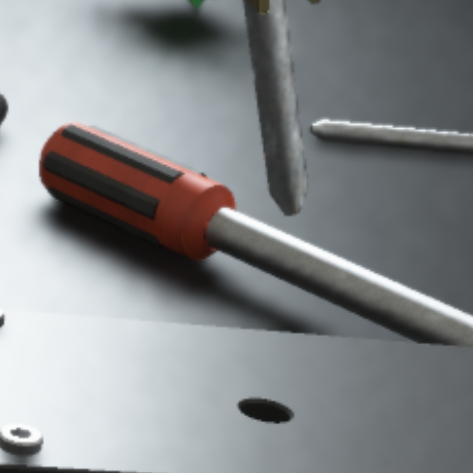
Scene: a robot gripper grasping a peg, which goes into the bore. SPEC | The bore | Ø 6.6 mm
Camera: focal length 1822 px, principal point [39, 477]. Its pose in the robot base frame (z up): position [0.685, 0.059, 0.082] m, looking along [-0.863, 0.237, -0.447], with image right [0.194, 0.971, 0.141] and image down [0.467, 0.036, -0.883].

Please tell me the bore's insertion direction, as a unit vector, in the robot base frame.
[0.00, 0.00, -1.00]
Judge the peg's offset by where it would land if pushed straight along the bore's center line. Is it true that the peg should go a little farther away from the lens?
Yes
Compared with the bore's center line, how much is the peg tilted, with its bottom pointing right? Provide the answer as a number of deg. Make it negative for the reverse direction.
19
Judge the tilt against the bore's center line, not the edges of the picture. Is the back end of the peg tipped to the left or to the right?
left
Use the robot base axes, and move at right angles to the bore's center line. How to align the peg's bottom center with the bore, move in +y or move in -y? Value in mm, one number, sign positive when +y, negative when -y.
3.7
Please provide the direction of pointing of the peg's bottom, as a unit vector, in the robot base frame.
[0.19, 0.28, -0.94]
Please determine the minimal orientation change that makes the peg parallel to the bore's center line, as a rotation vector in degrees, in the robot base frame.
[-16, 11, 0]
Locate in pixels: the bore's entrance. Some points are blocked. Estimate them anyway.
[265, 410]
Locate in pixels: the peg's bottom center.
[292, 213]
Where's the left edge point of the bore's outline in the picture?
[240, 405]
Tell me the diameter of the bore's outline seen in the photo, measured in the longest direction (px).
51 px
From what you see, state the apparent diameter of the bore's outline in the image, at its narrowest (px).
20 px
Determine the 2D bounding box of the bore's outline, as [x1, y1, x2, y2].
[240, 399, 290, 421]
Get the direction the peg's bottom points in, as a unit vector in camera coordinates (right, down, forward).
[0.17, 0.93, 0.32]
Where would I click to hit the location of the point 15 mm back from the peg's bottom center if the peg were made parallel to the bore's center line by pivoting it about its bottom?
[318, 92]
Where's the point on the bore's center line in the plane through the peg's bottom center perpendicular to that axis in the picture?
[310, 205]
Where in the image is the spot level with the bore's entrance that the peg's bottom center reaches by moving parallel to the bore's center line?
[247, 422]
